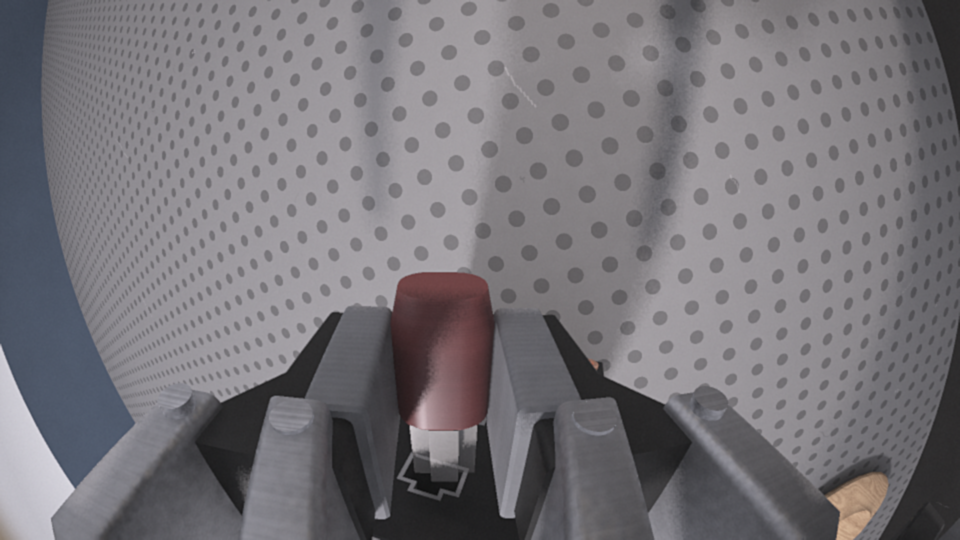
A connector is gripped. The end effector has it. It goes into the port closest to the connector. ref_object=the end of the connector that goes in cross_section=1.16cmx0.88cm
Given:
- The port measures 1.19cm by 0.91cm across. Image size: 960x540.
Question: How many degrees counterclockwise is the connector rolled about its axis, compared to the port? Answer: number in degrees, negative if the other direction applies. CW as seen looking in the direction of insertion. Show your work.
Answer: Across its leading end, its midline runs from [415, 460] to [473, 460]
Matched to the port, that would run from [417, 454] to [472, 467]
So it's rolled about 18° counterclockwise
Answer: 18
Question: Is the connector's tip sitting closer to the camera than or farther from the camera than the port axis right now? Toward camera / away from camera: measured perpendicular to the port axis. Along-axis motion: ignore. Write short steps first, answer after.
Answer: Leading end at [444, 461], port at [433, 474]
Gap along the axis ≈ 7.2 mm
Pushed straight in, it lands at [442, 482]
Its miss has a component of 7.2 px closer to the camera
Scale that way ≈ 3.43 px/mm
Offset = 7.2 / 3.43 = 2.1 mm
Answer: closer
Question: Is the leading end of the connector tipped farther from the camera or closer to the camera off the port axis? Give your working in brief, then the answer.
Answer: If it were straight, the connector would be seen about 41° from end-on
It's seen about 39° from end-on
Its back end leans 41 - 39 = 2° closer to the camera, so its leading end points farther from the camera
Answer: farther
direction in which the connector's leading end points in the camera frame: [-0.04, 0.93, 0.36]
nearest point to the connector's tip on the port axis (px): [435, 452]
